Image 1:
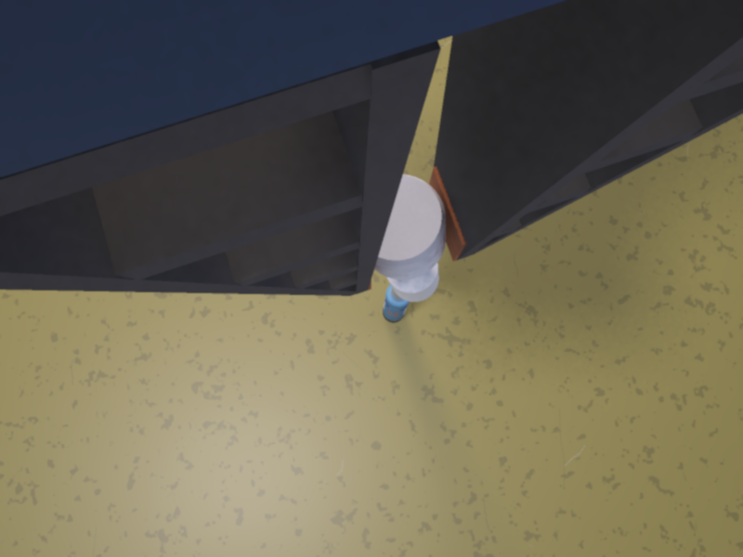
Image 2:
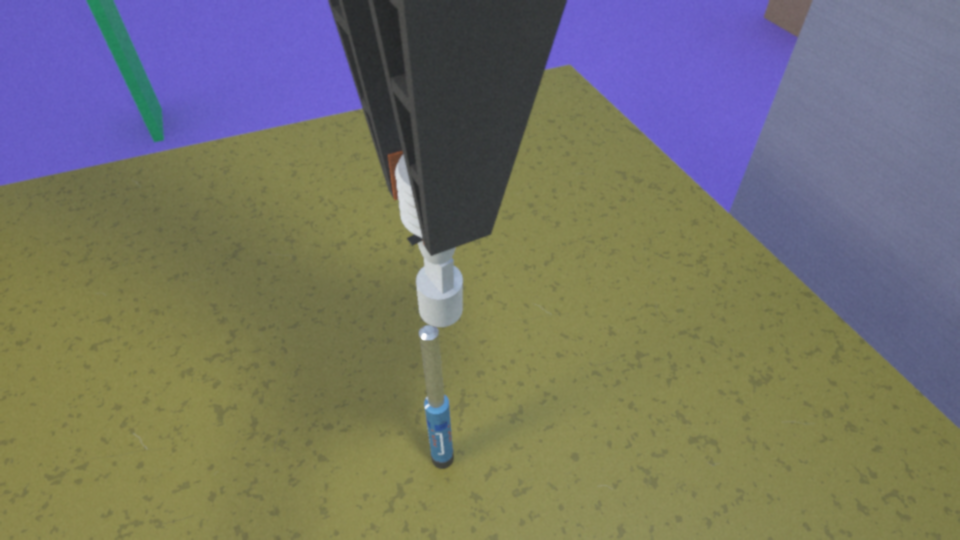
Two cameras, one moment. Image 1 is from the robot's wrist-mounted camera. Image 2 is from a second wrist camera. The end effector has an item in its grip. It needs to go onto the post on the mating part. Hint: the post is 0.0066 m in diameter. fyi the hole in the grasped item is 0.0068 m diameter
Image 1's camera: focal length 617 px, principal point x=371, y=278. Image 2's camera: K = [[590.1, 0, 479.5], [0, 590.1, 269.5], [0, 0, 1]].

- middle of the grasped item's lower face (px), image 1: x=414, y=278
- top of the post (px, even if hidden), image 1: x=406, y=268
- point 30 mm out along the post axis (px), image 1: x=414, y=243
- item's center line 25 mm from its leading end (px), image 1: x=409, y=260
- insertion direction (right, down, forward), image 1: [-0.01, 0.20, 0.98]
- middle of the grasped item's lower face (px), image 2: x=440, y=309
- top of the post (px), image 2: x=428, y=330
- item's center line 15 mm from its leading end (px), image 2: x=439, y=282
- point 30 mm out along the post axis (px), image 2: x=421, y=268
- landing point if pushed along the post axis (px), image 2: x=442, y=324
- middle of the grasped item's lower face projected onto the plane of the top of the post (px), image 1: x=412, y=283

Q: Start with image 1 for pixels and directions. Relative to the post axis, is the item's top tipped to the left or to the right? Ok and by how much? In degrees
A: left, 7°

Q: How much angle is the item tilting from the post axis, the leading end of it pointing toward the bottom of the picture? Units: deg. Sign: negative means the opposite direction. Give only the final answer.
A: -1

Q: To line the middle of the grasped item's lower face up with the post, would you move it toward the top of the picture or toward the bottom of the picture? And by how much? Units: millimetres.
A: up, 4.8 mm

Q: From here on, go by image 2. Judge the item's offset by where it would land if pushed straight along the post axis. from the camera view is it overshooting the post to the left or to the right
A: to the right

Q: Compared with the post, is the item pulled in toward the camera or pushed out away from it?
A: Pushed out

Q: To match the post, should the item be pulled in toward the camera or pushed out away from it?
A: Pulled in

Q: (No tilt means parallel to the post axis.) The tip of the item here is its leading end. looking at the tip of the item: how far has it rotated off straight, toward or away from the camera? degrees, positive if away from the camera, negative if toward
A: +7°

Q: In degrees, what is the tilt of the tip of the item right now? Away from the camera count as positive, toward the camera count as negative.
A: +7°
